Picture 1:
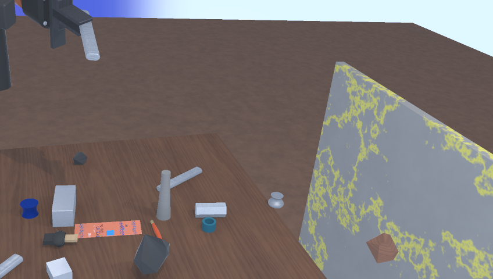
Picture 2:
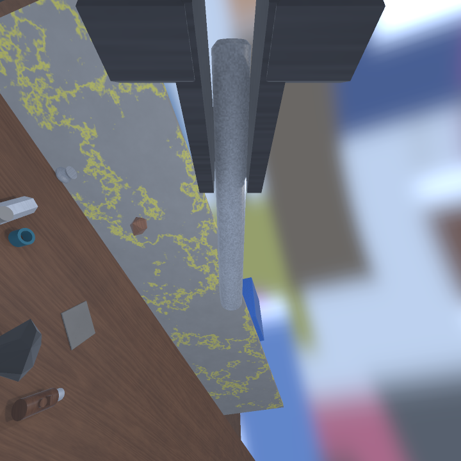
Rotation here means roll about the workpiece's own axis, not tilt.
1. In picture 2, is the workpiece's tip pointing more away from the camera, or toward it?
Away

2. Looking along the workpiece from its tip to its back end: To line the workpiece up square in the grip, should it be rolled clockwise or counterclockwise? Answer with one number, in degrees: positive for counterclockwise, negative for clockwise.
+8

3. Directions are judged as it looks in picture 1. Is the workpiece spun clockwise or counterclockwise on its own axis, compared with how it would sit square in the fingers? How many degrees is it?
Clockwise, 8°
